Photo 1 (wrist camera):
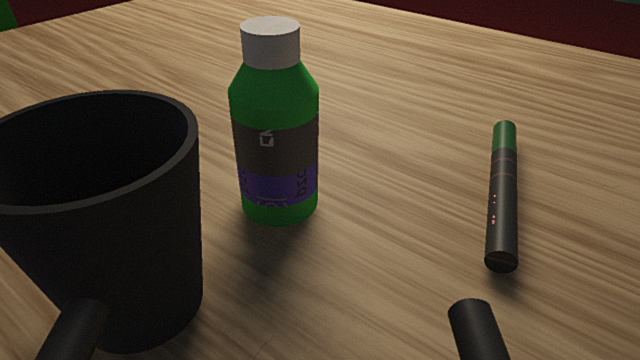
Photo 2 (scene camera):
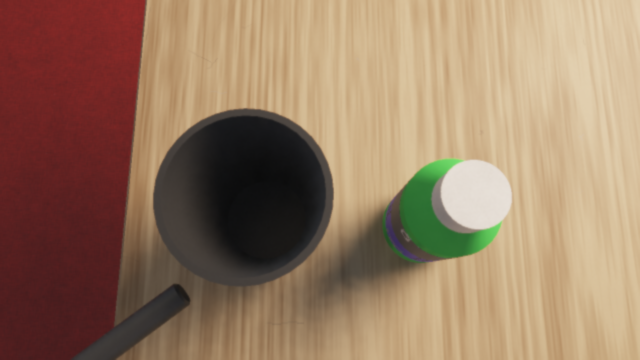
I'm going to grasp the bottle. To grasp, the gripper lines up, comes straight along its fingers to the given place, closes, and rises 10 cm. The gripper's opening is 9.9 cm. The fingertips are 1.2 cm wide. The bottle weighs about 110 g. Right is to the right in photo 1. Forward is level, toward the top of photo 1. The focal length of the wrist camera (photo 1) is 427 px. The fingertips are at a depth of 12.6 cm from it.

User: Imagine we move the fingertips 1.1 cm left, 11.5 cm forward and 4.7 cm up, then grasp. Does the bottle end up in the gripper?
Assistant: No
